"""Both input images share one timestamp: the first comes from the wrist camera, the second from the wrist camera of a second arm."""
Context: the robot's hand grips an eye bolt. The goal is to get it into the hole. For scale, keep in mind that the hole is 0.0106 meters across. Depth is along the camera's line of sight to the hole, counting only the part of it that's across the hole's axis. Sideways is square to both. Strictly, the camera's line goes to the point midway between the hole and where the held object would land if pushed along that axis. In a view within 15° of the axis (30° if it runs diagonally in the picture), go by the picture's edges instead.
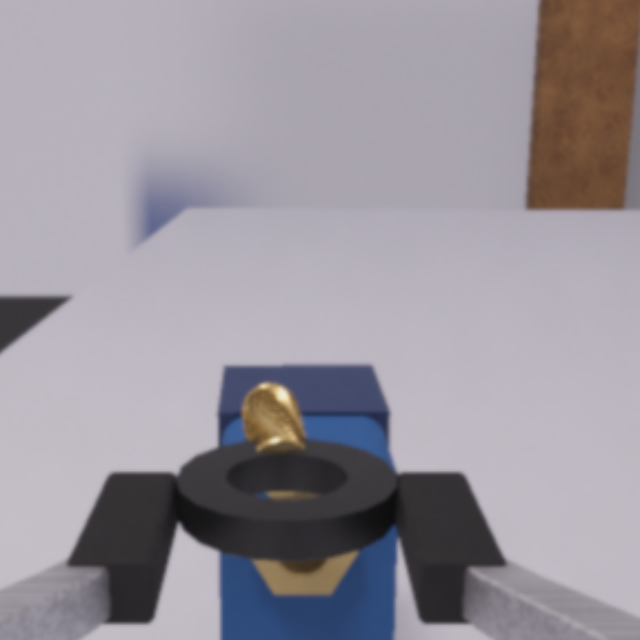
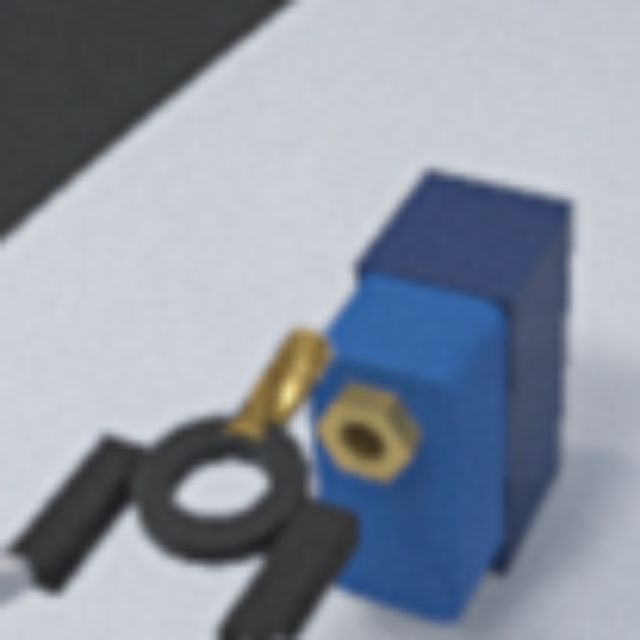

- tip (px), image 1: x=269, y=409
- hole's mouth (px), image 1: x=302, y=549
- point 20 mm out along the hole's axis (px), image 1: x=306, y=596
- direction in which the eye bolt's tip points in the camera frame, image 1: [-0.08, -0.34, 0.94]
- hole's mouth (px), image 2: x=362, y=442
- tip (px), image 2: x=309, y=343
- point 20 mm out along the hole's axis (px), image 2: x=319, y=508
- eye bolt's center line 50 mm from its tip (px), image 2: x=194, y=533
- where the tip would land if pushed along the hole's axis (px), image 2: x=324, y=323
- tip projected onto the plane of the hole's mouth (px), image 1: x=269, y=399
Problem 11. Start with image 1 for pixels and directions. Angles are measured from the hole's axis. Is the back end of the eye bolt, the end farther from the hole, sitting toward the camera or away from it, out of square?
Away from it
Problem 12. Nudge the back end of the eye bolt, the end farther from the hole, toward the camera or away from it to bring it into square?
Toward the camera
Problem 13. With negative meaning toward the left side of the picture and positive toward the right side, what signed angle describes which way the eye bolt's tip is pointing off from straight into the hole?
-3°
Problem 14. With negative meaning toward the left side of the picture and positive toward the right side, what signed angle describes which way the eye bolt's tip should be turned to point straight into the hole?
+3°
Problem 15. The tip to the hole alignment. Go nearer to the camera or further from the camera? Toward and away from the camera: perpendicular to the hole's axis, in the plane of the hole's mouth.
further
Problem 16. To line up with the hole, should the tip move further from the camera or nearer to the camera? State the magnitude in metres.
further, 0.030 m
